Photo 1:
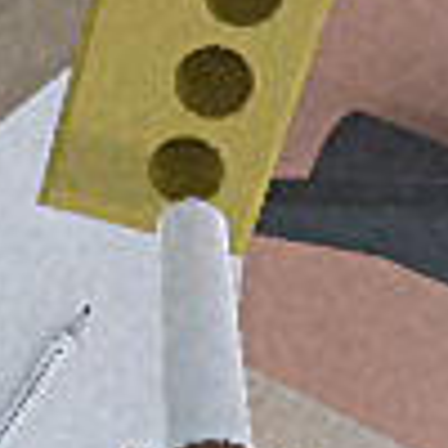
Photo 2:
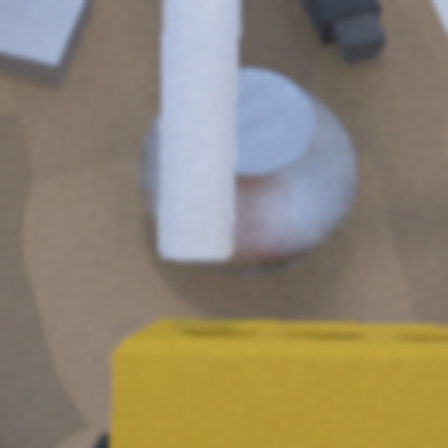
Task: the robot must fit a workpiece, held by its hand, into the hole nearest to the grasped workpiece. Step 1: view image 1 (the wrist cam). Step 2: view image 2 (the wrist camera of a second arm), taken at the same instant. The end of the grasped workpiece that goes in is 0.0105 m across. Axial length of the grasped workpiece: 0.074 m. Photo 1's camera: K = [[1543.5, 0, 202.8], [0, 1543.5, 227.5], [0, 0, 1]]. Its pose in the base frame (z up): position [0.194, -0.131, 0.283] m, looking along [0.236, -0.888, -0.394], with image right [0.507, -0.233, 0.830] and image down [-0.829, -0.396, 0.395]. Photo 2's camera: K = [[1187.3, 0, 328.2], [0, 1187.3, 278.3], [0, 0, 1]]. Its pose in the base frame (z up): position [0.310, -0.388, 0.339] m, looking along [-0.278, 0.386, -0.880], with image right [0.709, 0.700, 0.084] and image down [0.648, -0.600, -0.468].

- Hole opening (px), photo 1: (185,172)
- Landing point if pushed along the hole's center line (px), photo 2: (194,332)
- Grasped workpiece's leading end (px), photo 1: (191,227)
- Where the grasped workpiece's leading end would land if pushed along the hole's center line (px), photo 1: (193,194)
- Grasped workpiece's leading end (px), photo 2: (195,256)
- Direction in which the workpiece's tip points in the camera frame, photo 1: [-0.04, -0.48, 0.87]
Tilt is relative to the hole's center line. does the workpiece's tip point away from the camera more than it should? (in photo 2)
yes
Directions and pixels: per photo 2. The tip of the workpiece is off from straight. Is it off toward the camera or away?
away
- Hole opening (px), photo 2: (219,332)
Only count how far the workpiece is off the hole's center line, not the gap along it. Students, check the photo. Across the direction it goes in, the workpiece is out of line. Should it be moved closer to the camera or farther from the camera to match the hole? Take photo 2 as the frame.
Farther
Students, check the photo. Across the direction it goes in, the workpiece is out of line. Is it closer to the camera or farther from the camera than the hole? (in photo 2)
Closer
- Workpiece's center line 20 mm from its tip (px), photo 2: (198,114)
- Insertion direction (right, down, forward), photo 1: [0.02, -0.48, 0.88]
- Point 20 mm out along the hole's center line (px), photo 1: (180,235)
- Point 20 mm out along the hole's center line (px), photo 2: (221,192)
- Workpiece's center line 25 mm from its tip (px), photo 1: (197,317)
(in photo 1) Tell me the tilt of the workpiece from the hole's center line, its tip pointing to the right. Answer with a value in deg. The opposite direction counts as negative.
-4
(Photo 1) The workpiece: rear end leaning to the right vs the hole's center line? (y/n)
Yes
